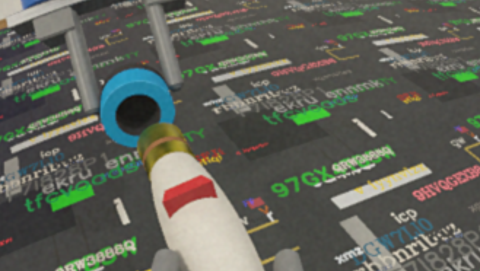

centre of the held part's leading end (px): [159, 141]
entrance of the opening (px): [138, 115]
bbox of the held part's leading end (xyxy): [137, 122, 180, 159]
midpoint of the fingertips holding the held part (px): [227, 269]
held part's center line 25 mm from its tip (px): [180, 185]
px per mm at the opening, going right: 2.6
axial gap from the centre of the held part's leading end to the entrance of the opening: 18.7 mm
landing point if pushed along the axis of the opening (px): [153, 120]
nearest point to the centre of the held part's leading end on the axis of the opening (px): [142, 135]
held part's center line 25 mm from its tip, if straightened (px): [168, 176]
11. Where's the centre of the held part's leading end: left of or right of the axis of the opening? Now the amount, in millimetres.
5.5 mm right
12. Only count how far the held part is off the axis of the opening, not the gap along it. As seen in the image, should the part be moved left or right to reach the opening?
Left
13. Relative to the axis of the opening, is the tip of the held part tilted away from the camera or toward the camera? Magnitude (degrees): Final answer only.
11 degrees toward
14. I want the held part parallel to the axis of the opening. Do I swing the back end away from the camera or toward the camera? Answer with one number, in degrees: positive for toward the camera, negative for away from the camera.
11
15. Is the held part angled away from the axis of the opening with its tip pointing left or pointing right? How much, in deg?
7 degrees left
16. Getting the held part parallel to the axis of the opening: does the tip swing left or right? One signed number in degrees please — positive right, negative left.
7
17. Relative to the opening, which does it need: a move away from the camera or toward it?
toward
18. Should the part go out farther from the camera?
No
